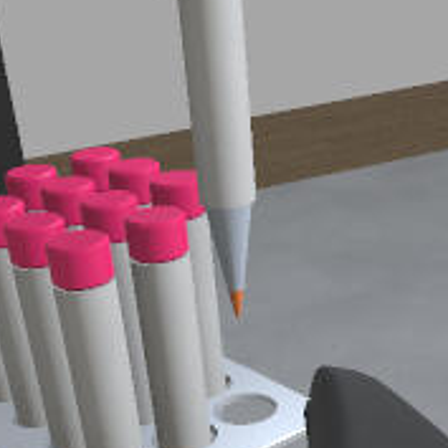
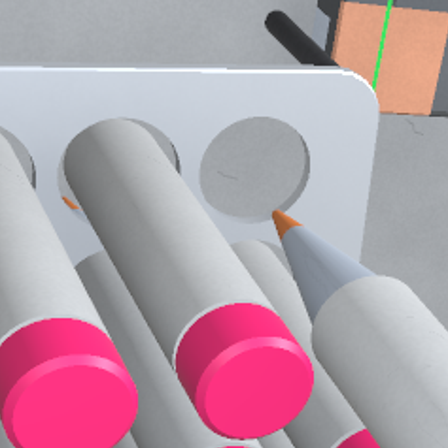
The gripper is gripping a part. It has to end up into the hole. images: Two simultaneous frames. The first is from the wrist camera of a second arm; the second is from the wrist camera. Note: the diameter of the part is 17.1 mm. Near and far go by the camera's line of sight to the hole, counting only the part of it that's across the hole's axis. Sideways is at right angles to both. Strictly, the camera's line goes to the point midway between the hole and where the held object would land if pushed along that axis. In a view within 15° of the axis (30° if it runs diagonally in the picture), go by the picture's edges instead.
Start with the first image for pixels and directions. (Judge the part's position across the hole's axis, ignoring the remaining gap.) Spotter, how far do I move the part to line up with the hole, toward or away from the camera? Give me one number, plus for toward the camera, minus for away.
+9 mm

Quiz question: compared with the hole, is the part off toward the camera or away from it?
Away from it

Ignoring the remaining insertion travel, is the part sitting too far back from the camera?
Yes.
